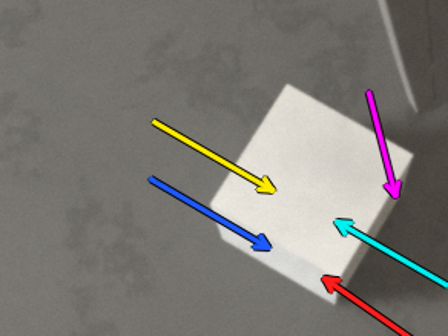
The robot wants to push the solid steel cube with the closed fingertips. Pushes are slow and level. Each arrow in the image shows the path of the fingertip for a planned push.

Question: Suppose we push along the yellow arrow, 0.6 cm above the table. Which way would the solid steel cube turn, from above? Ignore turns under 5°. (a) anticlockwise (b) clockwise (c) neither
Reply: c
